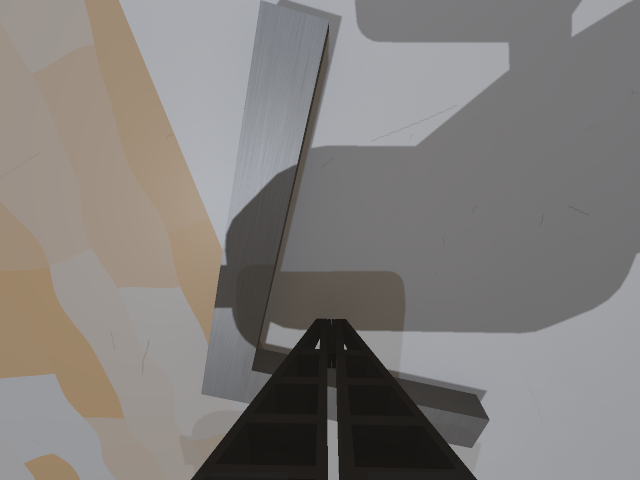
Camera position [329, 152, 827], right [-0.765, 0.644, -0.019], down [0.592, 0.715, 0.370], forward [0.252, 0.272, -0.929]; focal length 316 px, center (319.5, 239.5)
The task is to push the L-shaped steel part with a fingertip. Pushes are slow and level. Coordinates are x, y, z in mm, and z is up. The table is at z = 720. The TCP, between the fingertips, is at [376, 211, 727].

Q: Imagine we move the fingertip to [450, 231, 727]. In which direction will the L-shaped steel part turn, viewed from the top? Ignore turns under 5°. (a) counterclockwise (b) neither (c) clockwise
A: c

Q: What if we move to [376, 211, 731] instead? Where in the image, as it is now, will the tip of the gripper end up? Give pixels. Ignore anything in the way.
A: [330, 333]

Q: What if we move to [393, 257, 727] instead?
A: [367, 414]

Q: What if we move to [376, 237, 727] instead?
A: [372, 368]
